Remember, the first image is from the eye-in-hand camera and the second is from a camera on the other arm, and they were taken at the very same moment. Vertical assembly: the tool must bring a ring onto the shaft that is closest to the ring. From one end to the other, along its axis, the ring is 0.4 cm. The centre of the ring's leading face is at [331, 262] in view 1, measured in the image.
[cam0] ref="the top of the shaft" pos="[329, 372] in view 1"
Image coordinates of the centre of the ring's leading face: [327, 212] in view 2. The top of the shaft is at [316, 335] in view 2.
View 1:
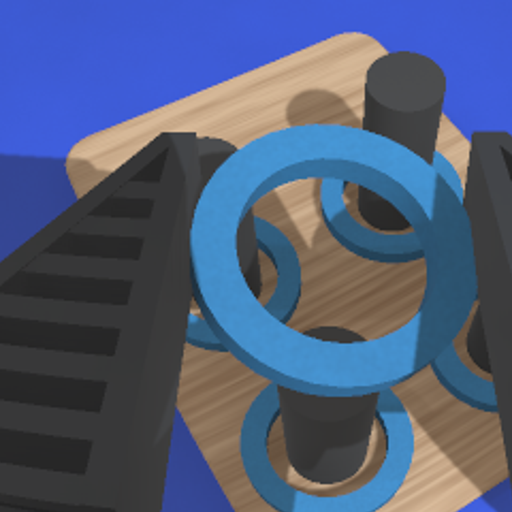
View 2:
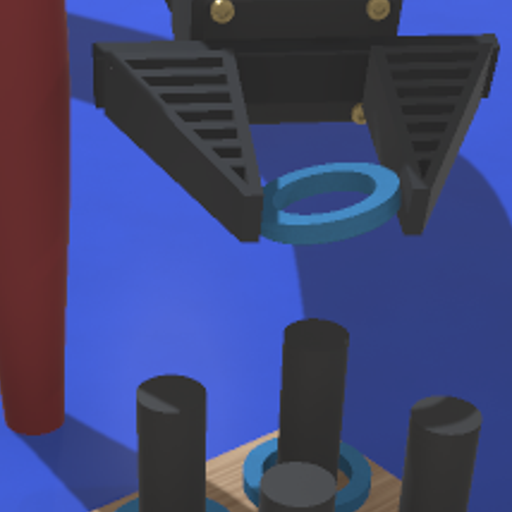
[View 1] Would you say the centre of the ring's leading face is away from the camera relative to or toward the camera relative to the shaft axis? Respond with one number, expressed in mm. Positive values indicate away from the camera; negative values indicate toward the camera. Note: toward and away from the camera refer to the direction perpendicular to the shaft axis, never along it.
1.9
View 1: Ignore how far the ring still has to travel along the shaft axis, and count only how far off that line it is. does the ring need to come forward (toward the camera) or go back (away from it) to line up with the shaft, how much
forward, 1.9 mm
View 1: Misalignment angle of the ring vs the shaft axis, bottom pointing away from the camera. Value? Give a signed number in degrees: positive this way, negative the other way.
4.3
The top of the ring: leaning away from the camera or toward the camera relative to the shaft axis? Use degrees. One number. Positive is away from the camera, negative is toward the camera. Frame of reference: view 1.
-4.3
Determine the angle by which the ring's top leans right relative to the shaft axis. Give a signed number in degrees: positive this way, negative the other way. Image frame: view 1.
11.2
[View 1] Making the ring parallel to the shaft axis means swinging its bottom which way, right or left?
Right
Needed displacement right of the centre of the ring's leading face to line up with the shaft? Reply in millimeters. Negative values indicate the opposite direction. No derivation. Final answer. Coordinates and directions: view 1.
0.1
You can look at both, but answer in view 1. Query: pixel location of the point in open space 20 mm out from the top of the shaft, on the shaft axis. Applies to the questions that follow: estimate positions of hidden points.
[330, 314]
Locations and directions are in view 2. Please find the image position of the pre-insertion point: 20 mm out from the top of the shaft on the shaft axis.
[322, 252]
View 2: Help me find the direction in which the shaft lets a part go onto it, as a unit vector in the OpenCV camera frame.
[-0.03, 0.76, 0.65]
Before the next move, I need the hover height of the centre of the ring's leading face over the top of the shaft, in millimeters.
29.8 mm
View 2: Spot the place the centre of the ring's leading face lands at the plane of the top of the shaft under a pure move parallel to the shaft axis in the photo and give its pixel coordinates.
[318, 339]
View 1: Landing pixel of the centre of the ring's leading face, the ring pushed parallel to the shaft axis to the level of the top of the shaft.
[328, 360]
